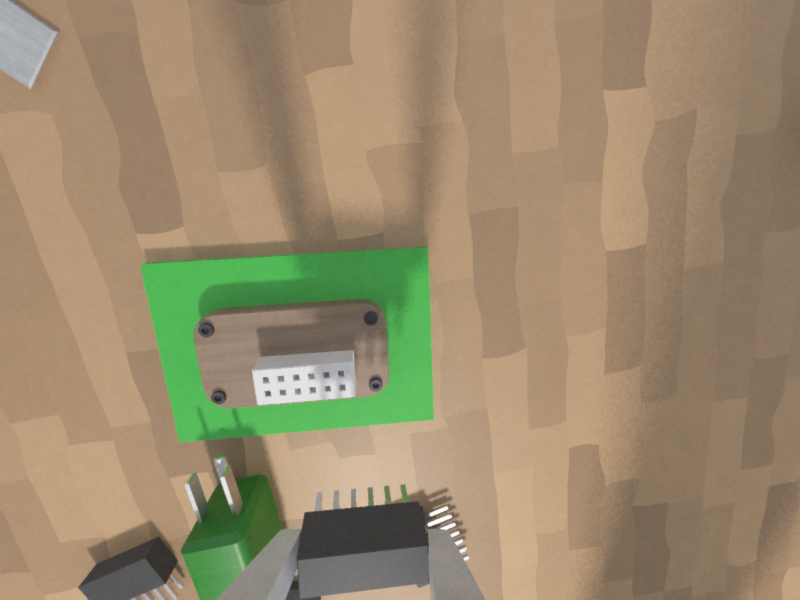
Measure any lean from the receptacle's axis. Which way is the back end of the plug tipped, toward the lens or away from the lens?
Toward the lens
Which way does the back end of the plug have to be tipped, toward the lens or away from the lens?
Away from the lens
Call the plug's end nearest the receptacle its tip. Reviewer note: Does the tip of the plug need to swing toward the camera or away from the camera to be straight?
The tip needs to swing 4° toward the camera.
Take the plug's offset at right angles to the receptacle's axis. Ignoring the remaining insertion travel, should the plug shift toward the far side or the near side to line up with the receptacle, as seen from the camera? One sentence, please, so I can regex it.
It should shift toward the near side.
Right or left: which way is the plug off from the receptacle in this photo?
It's off to the right.
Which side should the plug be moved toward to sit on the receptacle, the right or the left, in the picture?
left
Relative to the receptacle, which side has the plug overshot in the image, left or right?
Right
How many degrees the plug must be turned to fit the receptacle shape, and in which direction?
3° counterclockwise
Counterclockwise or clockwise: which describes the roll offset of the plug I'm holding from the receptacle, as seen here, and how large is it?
Clockwise, 3°.
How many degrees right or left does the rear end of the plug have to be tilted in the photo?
2° left.
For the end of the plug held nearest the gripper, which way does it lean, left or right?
right
